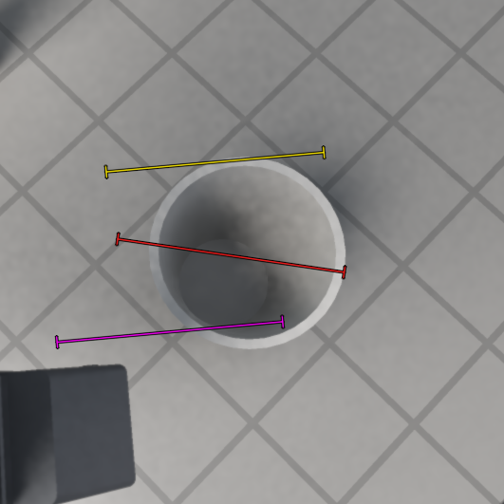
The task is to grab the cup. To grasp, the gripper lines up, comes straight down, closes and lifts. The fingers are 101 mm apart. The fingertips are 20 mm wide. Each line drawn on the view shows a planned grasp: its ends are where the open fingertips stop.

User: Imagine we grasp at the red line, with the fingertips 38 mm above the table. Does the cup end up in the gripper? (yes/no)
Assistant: yes
